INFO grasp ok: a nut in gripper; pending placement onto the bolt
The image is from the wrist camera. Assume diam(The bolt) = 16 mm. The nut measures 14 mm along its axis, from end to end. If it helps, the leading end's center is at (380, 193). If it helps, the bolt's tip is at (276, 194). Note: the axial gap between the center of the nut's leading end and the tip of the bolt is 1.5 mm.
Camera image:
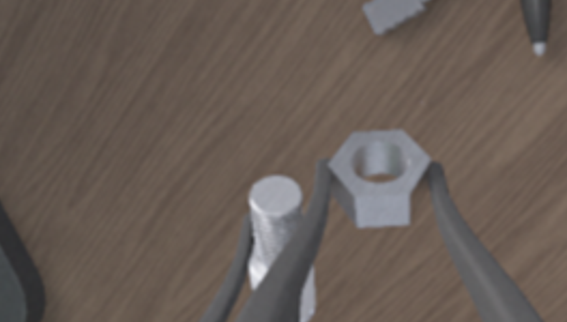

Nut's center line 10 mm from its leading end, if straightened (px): (383, 171)
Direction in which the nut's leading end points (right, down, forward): [0.02, 0.66, 0.75]
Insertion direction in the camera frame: [-0.09, 0.63, 0.77]
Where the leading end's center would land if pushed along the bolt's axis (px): (380, 196)
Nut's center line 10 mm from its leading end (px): (380, 170)
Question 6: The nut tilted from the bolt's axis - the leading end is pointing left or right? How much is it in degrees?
5.7 deg right
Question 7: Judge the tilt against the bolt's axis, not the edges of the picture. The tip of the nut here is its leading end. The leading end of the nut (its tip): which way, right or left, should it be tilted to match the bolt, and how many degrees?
Left, 5.7°
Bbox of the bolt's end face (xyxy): [251, 176, 300, 213]
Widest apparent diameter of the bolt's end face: 49 px
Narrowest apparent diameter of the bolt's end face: 37 px
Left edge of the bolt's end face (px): (251, 194)
